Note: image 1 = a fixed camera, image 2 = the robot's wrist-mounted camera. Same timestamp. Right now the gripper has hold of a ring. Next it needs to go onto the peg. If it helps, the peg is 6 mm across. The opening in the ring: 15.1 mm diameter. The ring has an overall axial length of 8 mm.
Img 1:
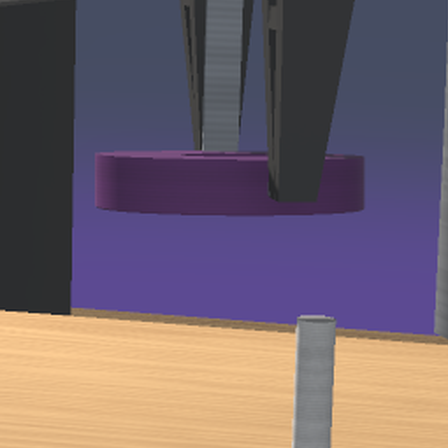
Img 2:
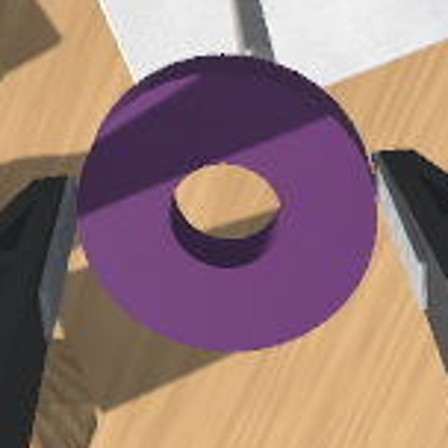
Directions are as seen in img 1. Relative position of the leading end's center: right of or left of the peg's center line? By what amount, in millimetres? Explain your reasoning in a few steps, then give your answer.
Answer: Leading end at (231, 208), peg at (316, 319)
Gap along the axis ≈ 16.2 mm
Pushed straight on, it lands at (228, 312)
Its miss has a component of 88.7 px left
Scale that way ≈ 6.58 px/mm
Offset = 88.7 / 6.58 = 13.5 mm
Answer: Left, 13.5 mm
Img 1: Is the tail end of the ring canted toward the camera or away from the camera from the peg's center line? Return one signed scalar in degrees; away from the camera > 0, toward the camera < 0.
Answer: 5
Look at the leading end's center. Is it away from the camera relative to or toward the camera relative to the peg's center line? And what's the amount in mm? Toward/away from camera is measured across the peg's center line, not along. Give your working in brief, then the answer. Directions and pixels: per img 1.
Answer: Img 1: leading end at (231, 208), peg at (316, 319)
Img 2: leading end at (228, 189), peg at (256, 66)
Let g be the gap along the axis, d the offset away from img 1's camera, and s the offset to the right in img 1
s ≈ -13.5 mm
In img 1 it looks 16.3 mm out along the axis: 0.98 g + 0.18 d = 16.3
In img 2 it looks -7.4 mm across the axis (right is positive): -0.93 d + 0.37 s = -7.4
Solving: g = 16.2 mm, d = 2.6 mm
Answer: Away, 2.6 mm
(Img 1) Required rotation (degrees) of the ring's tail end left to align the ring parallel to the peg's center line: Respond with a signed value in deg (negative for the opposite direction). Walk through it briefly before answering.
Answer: Leading end at (231, 208)
10 mm back along its center line: (231, 142)
If it were straight, that would be at (233, 142)
The difference has a component of 2.6 px left
At about 6.7 px/mm, that's 2.6 / 6.7 = 0.4 mm
Its tail end leans asin(0.4 / 10) = 2° that way, so its leading end points right
Answer: -2
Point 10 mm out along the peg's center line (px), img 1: (319, 254)
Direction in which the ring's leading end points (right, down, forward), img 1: [-0.02, 0.99, 0.14]
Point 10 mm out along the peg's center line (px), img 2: (261, 88)
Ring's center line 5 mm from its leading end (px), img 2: (226, 206)
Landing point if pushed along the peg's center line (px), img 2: (224, 145)
